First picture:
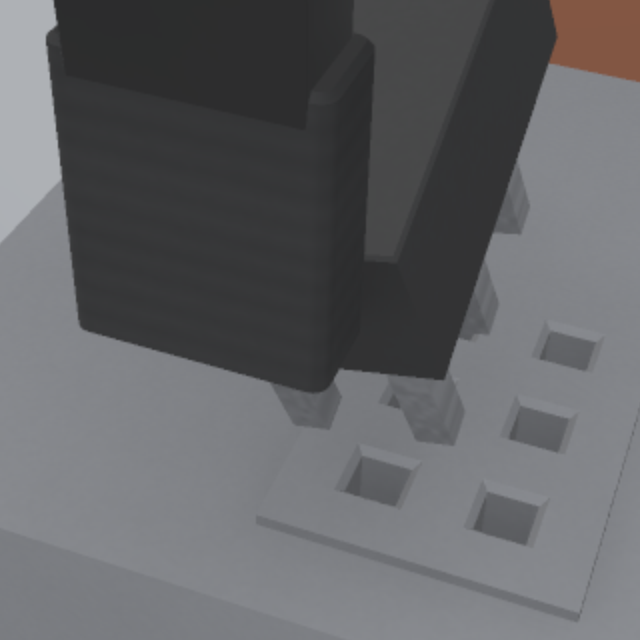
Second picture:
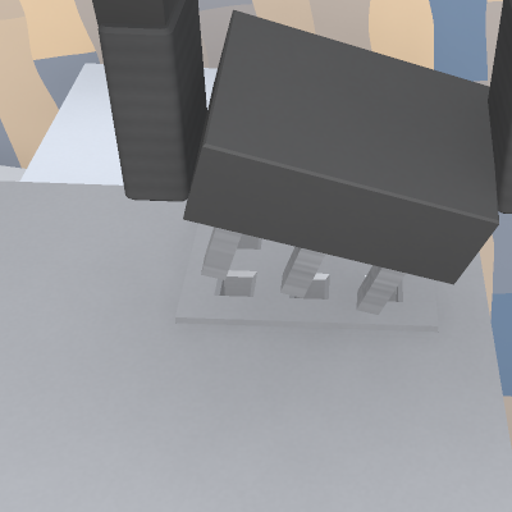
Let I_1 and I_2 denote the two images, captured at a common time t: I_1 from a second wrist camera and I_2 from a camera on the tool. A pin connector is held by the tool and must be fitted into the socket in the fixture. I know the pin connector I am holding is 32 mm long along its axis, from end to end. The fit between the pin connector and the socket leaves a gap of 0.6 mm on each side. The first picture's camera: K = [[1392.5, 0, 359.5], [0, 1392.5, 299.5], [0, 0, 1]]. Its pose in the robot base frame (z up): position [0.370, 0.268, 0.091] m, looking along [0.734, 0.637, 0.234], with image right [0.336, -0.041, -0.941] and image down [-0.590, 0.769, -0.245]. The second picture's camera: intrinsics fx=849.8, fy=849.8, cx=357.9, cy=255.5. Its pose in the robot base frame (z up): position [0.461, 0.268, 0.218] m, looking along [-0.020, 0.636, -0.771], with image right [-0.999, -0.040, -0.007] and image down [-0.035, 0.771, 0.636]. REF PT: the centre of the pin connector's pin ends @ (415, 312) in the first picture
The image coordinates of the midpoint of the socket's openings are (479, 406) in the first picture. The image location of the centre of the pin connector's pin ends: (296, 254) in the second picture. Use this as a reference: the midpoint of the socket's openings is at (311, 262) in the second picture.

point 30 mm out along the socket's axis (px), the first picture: (514, 142)
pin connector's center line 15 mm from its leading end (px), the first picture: (373, 207)
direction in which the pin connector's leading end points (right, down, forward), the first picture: [0.27, 0.61, 0.75]
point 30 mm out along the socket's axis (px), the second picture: (312, 104)
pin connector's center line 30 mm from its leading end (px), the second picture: (357, 122)
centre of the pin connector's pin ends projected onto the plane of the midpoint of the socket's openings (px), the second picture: (297, 291)
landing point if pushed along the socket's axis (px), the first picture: (410, 373)

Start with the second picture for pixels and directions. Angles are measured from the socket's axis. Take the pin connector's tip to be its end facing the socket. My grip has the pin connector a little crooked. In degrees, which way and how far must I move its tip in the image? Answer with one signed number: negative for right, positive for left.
-16°

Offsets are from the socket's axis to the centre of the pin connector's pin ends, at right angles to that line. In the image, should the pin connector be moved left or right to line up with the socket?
Right

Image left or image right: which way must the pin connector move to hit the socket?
Image right

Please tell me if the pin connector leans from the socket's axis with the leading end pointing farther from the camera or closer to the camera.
farther

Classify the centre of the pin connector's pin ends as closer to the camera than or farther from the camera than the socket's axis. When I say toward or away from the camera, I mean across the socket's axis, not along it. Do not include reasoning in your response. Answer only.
closer

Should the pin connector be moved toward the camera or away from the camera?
away from the camera

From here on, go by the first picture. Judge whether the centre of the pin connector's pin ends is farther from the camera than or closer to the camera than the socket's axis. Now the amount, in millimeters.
farther, 4 mm

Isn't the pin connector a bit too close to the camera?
No

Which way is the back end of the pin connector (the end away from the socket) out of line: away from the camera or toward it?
Toward it

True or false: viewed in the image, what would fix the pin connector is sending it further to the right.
True

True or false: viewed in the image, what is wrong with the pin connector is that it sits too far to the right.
False
